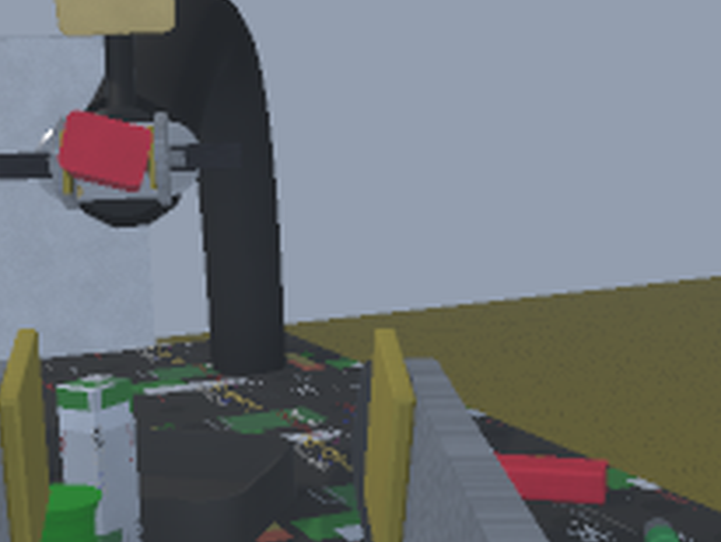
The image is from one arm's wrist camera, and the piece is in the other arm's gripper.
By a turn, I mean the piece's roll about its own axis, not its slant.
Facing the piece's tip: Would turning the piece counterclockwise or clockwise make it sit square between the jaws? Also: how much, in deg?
counterclockwise, 17 degrees
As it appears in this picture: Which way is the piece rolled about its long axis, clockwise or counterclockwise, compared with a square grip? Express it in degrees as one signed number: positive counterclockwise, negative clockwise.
-17
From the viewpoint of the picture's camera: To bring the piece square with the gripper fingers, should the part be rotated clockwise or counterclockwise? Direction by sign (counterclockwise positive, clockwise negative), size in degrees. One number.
17
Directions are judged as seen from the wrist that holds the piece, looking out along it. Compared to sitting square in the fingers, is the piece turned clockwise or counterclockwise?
counterclockwise
